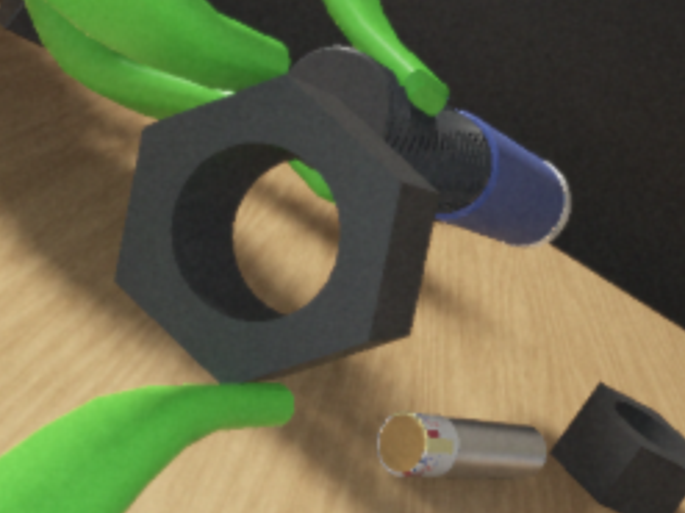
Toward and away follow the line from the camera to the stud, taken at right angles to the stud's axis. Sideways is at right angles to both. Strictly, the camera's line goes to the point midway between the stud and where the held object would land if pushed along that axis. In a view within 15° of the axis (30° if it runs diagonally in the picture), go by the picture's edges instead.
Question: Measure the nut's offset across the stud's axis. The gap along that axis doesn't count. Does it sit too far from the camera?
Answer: No.
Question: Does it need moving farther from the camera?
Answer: Yes.
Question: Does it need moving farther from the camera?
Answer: Yes.
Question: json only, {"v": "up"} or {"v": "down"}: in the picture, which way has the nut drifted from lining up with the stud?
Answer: {"v": "down"}
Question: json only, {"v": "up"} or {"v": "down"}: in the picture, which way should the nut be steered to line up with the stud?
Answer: {"v": "up"}
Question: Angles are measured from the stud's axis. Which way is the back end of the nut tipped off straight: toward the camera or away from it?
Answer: The back end is tipped toward the camera.
